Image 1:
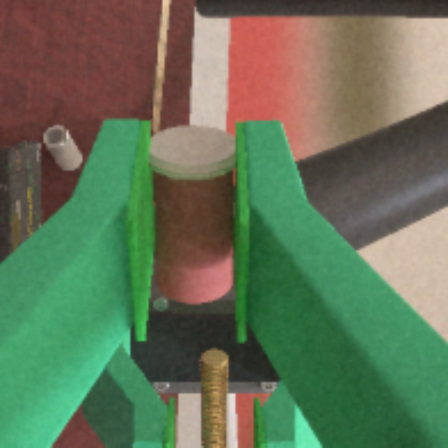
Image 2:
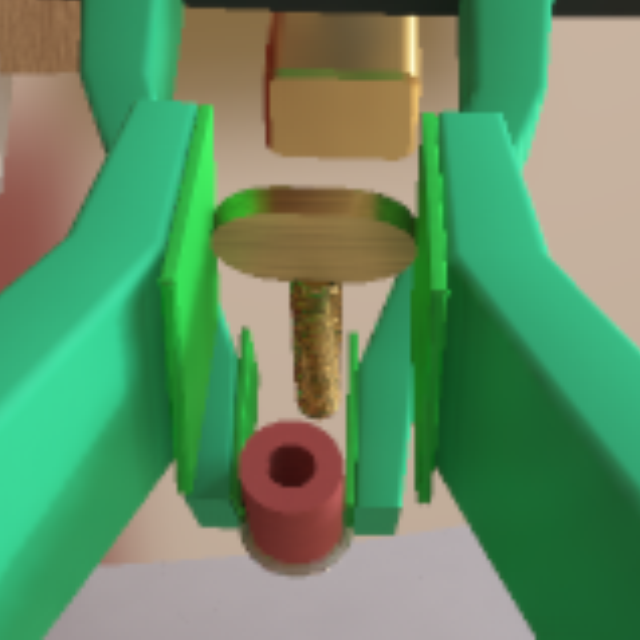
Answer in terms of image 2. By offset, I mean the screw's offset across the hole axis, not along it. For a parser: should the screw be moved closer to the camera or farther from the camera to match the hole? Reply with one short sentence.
It should be moved closer to the camera.
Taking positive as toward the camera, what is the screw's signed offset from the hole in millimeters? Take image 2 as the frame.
-2.1 mm
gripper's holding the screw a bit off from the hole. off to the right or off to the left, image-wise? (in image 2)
to the right
